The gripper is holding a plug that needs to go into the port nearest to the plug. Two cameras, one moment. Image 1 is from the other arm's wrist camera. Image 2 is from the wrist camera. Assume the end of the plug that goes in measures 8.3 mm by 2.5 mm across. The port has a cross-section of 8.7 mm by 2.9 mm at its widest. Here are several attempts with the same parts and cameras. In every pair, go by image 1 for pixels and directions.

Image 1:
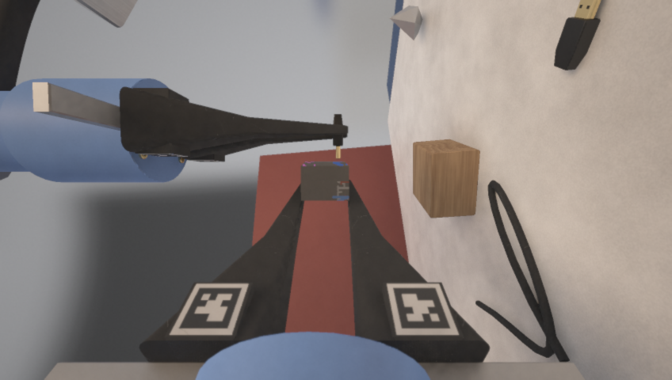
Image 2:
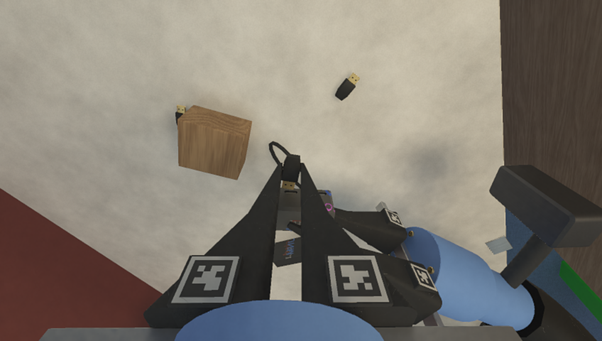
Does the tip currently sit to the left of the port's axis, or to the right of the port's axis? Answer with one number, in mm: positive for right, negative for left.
1.0

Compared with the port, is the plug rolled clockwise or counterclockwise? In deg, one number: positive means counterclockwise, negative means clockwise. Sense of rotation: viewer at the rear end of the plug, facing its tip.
0

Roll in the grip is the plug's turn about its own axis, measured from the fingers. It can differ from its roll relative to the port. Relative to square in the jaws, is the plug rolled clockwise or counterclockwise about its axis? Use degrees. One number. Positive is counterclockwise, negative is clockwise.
0

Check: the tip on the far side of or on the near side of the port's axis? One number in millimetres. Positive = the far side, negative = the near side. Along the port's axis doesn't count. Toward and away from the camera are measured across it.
2.2

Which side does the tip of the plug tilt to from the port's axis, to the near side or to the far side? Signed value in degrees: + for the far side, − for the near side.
6

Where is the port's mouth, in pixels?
[336, 161]

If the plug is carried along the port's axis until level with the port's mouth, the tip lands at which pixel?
[338, 161]

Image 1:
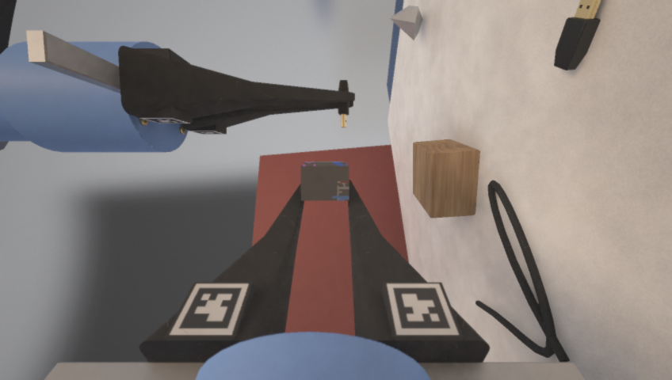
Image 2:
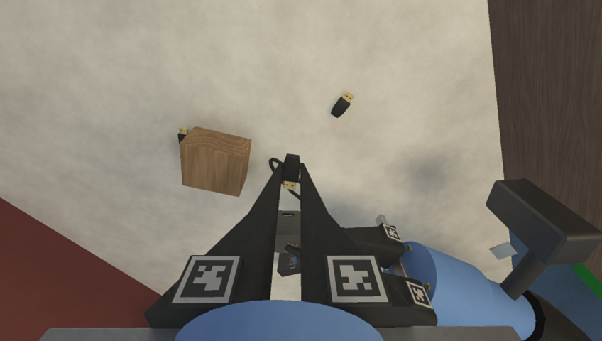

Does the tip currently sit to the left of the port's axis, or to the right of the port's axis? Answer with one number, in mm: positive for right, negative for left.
4.2

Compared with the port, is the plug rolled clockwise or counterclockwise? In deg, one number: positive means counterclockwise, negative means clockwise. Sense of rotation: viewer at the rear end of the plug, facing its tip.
-5

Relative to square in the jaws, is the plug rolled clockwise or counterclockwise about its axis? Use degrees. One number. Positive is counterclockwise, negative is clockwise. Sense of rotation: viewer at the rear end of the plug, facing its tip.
-5

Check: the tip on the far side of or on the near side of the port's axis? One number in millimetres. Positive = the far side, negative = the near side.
-0.6

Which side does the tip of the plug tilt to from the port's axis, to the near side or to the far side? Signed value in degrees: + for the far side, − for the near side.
4

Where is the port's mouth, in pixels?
[336, 161]

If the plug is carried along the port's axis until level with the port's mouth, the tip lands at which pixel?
[343, 161]
